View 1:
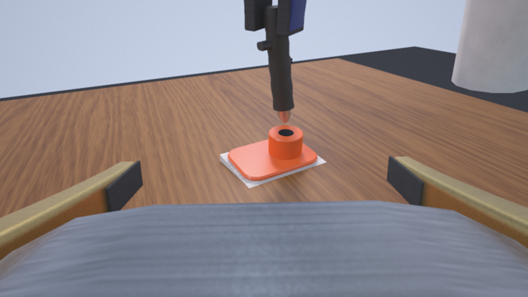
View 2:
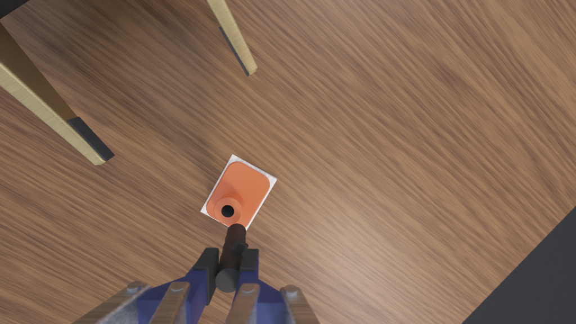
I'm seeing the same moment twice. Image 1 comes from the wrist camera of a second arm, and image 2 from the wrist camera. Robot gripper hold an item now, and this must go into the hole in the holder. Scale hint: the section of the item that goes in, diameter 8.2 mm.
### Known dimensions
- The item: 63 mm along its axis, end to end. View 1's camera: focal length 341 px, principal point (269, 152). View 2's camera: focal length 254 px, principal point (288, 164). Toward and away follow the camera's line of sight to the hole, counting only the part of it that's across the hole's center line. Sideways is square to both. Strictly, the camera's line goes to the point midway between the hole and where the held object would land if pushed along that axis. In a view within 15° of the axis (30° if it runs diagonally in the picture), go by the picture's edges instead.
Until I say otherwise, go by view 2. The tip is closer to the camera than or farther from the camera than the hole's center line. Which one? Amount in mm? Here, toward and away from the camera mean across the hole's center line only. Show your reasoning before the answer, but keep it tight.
View 2: tip at (237, 227), hole at (227, 211)
View 1: tip at (285, 121), hole at (286, 132)
Let g be the gap along the axis, d the offset away from view 2's camera, and s the offset to the right in view 2
s ≈ 11.1 mm
In view 2 it looks 5.6 mm out along the axis: 0.39 g + 0.92 d - 0.07 s = 5.6
In view 1 it looks 6.4 mm out along the axis: 0.88 g + 0.27 d + 0.38 s = 6.4
Solving: g = 0.4 mm, d = 6.8 mm
Answer: Farther, 6.8 mm
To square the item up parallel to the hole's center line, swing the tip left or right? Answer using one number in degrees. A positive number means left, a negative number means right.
-5
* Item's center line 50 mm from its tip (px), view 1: (276, 34)
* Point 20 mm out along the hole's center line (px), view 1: (287, 99)
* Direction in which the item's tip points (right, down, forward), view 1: [0.11, 0.87, 0.49]
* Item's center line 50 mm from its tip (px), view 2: (231, 265)
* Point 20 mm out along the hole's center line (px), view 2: (220, 222)
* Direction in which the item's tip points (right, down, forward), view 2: [-0.14, -0.12, 0.98]
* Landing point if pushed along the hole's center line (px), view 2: (237, 227)
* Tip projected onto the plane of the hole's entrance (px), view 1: (285, 122)
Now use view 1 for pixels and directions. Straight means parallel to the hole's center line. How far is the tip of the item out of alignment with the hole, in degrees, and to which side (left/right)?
7 degrees, right
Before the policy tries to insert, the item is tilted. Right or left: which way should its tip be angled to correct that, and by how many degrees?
Left, 7 degrees
